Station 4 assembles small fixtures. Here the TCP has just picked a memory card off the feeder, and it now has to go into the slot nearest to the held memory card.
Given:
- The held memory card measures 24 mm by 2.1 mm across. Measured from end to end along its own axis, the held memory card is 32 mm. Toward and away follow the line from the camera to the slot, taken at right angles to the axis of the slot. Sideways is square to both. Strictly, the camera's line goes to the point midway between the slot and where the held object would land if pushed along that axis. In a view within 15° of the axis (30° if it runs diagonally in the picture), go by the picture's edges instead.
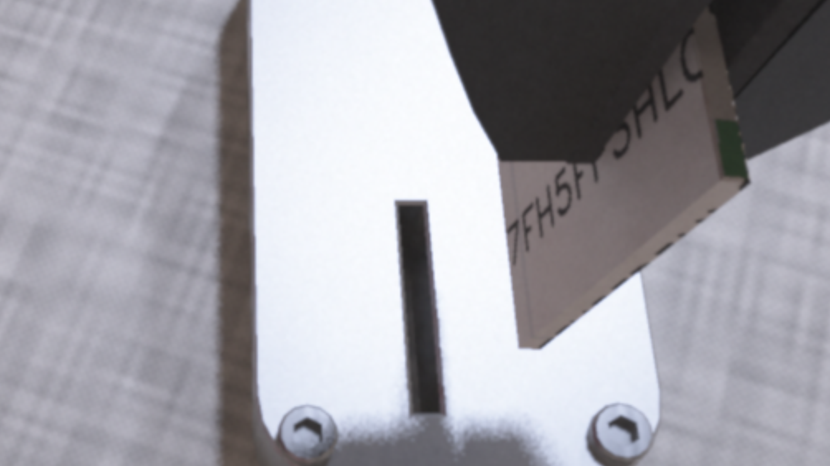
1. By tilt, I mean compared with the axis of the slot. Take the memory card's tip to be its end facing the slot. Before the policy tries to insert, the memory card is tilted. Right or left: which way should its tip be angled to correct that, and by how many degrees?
Right, 8.4 degrees
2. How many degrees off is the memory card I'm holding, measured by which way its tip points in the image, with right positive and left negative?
-8.4°
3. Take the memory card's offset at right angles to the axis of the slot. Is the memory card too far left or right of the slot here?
right
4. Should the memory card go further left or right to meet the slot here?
left
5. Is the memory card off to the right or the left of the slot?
It's off to the right.
